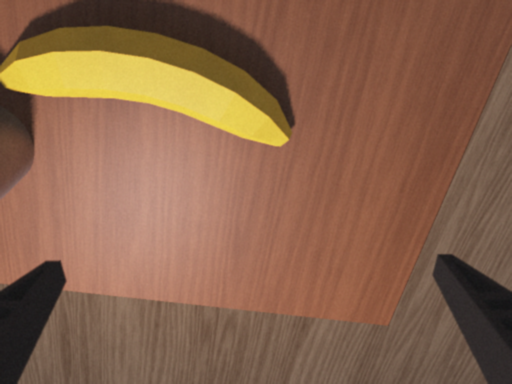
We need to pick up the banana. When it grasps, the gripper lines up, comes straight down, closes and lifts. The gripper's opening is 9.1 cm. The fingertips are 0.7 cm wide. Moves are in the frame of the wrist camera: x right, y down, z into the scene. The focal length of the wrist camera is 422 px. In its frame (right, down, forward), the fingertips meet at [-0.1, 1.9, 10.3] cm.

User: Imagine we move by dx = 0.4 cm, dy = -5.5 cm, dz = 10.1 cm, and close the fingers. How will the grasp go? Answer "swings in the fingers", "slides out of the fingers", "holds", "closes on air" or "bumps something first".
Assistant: slides out of the fingers

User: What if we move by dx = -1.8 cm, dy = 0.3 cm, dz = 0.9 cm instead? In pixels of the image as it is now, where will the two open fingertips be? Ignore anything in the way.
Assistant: [11, 274] and [353, 268]

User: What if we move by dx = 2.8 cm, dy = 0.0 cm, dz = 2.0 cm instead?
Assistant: [190, 258] and [500, 253]

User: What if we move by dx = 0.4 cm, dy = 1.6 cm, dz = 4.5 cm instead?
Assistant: [133, 291] and [392, 286]

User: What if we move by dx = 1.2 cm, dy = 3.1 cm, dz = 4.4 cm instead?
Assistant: [154, 335] and [414, 330]
